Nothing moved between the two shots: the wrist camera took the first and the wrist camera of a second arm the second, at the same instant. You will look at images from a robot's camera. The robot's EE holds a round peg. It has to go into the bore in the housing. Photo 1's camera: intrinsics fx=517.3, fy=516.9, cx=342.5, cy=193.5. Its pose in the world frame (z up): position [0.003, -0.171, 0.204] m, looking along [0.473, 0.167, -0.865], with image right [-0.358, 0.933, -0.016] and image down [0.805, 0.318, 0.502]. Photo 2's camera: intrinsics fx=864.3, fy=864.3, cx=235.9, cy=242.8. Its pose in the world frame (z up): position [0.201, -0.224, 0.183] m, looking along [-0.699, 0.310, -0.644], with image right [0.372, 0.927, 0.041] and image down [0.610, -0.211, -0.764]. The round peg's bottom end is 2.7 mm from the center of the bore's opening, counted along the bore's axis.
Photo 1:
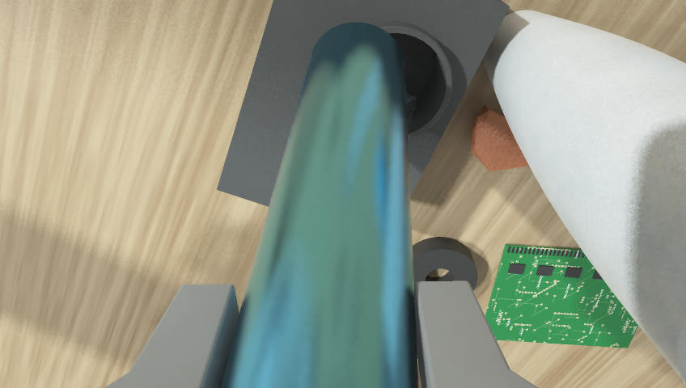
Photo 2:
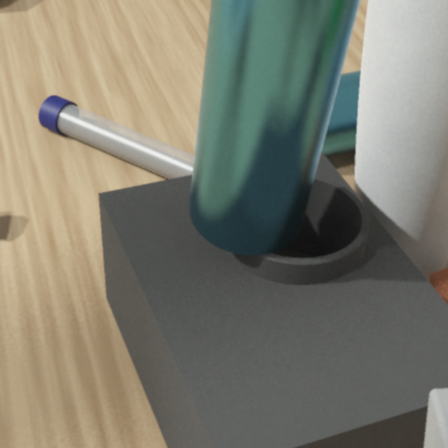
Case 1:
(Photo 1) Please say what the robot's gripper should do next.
Tilt the round peg's tail end 4.6° right and 9.1° towards the camera, pivoting on its leading end. Move the round peg 10.1 mm right and 8.4 mm away from the camera. Then slide it straight in.
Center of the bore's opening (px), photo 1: [392, 87]
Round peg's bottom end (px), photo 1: [356, 68]
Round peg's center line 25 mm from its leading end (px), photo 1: [351, 111]
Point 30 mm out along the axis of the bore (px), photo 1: [399, 124]
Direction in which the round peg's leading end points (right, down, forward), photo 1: [0.07, -0.64, 0.77]
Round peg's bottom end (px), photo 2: [246, 211]
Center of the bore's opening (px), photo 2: [296, 214]
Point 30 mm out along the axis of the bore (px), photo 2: [307, 113]
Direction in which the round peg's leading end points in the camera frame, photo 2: [-0.11, 0.65, 0.76]
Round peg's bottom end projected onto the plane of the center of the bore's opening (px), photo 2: [245, 219]
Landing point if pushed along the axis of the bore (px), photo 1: [356, 66]
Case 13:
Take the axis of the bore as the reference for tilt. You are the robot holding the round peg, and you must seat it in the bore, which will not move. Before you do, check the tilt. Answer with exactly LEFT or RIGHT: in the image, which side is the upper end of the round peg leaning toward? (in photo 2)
RIGHT
